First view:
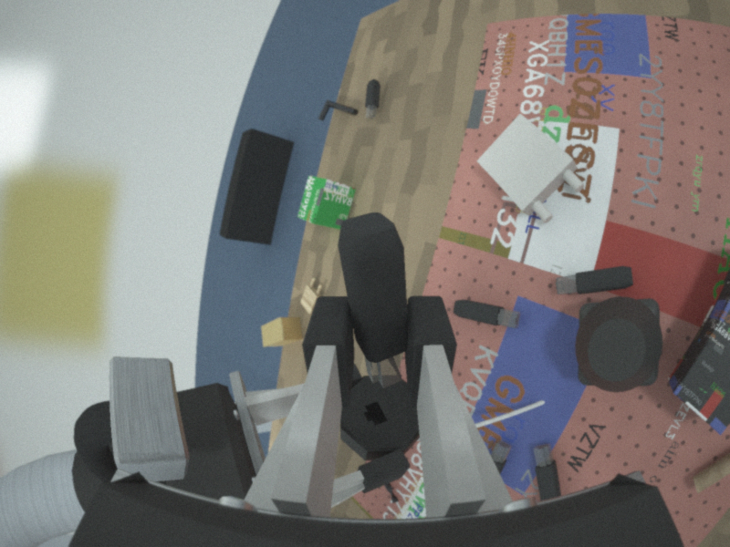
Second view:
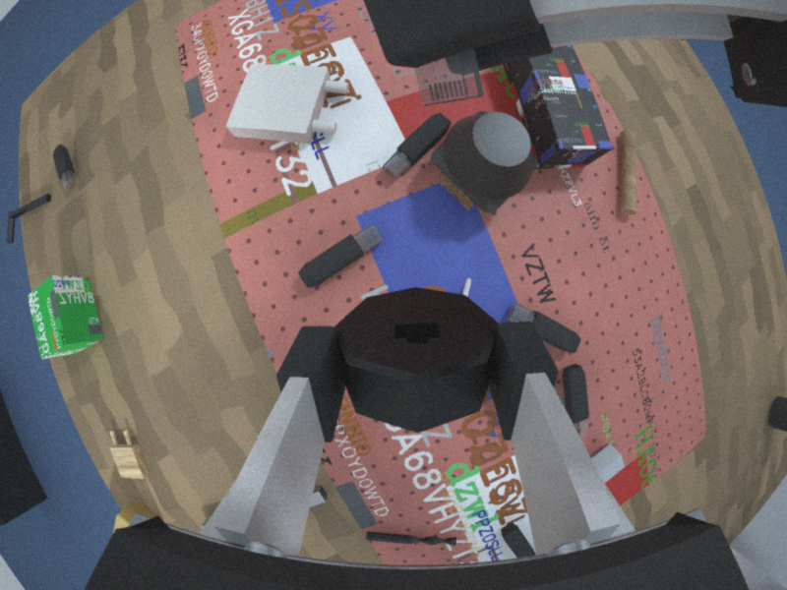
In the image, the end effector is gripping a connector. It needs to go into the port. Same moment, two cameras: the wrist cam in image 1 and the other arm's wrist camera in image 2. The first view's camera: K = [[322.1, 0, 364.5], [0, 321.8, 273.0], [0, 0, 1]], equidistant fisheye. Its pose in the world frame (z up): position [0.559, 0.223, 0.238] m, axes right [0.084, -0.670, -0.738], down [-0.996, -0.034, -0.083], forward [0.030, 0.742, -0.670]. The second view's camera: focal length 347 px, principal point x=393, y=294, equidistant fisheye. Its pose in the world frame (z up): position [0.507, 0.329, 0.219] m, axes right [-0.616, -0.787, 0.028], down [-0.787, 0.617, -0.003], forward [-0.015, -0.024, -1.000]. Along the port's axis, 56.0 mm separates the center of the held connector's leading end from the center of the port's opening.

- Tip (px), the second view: x=452, y=100
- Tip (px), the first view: x=385, y=372
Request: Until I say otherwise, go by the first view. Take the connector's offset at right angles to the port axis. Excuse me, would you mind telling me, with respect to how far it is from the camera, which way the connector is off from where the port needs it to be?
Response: Too near the camera
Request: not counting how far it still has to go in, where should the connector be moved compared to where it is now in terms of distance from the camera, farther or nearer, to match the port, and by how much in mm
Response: farther, 10 mm
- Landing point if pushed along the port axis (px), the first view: x=372, y=431
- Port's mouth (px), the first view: x=376, y=413
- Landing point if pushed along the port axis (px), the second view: x=450, y=343
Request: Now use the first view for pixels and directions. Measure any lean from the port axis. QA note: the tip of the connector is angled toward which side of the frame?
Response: Right
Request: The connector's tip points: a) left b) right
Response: b
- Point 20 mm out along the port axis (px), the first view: x=380, y=395
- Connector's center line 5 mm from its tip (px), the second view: x=447, y=76
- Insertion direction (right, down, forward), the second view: [0.05, 0.89, 0.46]
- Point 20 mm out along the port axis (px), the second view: x=415, y=259
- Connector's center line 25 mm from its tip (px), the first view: x=378, y=319
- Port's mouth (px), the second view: x=417, y=330
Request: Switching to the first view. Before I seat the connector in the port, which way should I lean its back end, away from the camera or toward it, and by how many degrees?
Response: Toward the camera, by 5 degrees.
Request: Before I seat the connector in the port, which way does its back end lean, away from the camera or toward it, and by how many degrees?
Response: Away from the camera, by 5 degrees.
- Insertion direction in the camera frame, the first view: [-0.06, 0.75, 0.65]
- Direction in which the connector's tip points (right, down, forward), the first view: [0.11, 0.82, 0.56]
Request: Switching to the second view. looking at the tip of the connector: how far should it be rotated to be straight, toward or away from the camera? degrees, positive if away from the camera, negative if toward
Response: -7°
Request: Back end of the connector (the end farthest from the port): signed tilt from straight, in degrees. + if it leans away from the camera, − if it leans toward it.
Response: -7°
